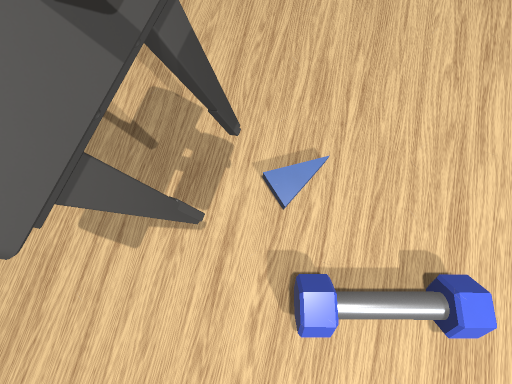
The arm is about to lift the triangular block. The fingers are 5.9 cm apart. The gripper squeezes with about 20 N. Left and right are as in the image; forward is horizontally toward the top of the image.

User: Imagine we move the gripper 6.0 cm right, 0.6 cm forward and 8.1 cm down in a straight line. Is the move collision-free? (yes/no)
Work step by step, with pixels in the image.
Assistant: Path of the gripper's tip: (217, 172) to (291, 191)
Height above the table: 11.5 cm to 3.5 cm
Nothing is in the way.
Answer: yes
